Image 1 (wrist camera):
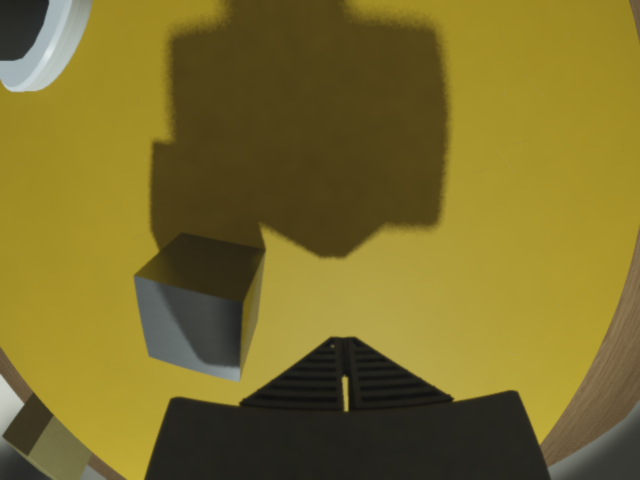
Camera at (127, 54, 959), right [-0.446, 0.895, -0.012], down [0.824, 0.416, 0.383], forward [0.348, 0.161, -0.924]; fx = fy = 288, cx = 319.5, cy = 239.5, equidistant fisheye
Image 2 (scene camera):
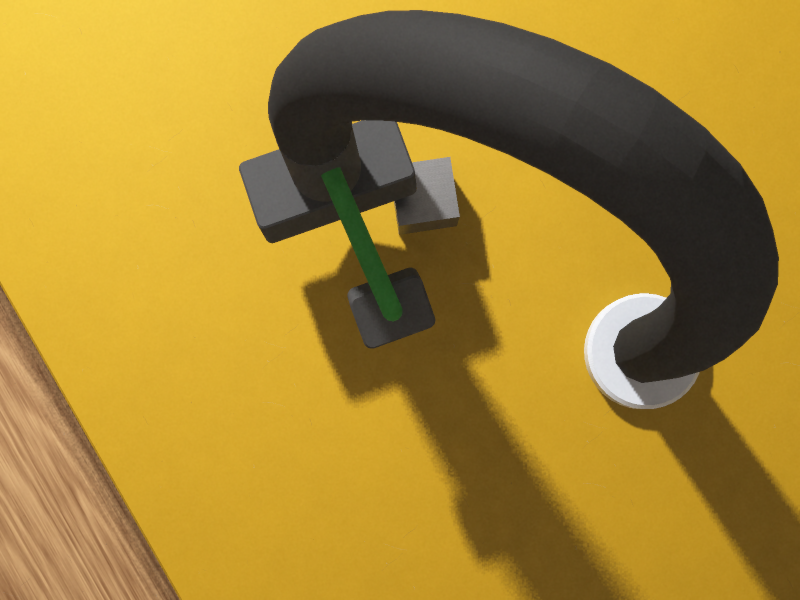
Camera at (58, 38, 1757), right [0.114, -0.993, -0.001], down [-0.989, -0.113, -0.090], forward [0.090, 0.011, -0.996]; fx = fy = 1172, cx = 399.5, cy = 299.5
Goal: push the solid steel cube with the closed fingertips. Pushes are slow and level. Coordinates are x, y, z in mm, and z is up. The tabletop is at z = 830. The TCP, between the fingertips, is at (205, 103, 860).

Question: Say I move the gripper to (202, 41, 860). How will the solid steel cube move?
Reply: It slides, and turns counterclockwise by about 20° (seen from above).

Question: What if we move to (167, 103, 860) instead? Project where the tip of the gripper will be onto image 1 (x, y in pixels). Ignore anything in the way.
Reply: (387, 277)

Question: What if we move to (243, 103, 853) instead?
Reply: (307, 375)

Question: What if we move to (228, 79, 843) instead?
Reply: (279, 331)

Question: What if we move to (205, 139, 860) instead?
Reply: (404, 360)

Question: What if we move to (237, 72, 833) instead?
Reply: (264, 325)
